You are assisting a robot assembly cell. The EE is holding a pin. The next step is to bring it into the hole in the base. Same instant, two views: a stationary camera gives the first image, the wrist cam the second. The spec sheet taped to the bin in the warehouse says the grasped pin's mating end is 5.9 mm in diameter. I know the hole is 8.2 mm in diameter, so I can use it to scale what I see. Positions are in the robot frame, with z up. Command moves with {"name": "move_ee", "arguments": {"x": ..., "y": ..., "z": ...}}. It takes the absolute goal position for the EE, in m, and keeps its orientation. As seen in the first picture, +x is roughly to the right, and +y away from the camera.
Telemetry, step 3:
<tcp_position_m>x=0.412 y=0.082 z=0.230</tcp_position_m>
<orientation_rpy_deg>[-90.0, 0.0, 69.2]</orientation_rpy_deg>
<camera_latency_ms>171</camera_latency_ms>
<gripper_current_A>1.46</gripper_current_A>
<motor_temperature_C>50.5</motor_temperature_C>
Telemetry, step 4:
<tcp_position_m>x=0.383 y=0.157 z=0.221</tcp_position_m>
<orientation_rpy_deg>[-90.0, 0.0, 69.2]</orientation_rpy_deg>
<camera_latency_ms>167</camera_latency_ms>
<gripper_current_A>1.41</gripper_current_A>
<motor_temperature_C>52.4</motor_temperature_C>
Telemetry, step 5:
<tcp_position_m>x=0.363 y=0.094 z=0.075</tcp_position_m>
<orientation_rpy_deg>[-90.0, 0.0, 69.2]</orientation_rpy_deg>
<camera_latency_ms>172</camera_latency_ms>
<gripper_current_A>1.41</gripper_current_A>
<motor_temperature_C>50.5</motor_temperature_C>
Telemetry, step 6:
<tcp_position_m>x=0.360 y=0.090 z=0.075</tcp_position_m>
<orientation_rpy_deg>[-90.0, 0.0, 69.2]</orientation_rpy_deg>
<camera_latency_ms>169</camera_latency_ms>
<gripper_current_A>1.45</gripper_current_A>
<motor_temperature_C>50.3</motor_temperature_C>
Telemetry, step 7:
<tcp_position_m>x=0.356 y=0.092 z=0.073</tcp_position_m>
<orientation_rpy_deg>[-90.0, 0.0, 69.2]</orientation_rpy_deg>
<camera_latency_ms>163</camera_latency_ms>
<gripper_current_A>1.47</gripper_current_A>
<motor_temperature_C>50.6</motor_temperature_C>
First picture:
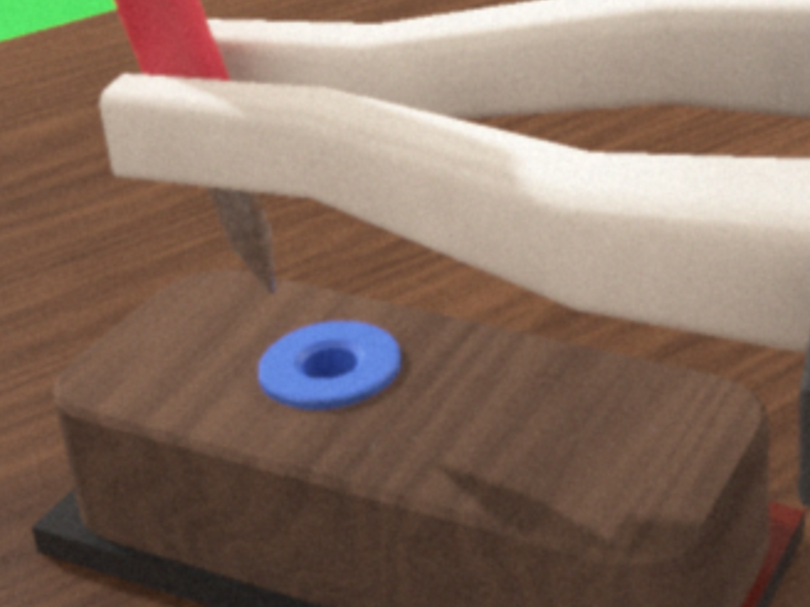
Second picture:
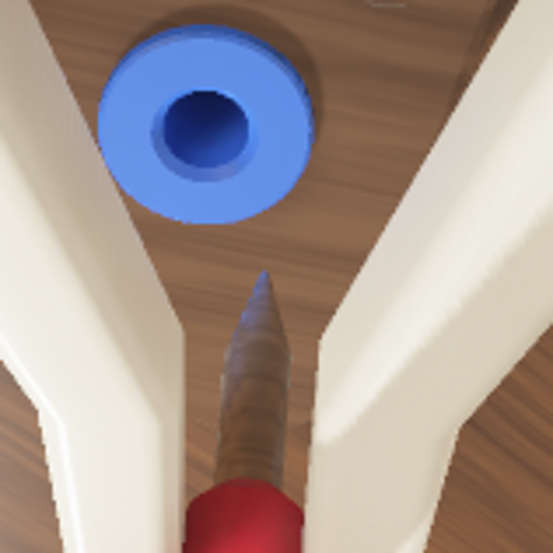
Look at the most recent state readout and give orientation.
[-90.0, 0.0, 69.2]
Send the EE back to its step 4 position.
{"name": "move_ee", "arguments": {"x": 0.383, "y": 0.157, "z": 0.221}}
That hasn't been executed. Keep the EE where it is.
{"name": "move_ee", "arguments": {"x": 0.356, "y": 0.092, "z": 0.073}}
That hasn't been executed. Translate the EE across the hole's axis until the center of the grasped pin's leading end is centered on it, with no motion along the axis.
{"name": "move_ee", "arguments": {"x": 0.362, "y": 0.096, "z": 0.073}}
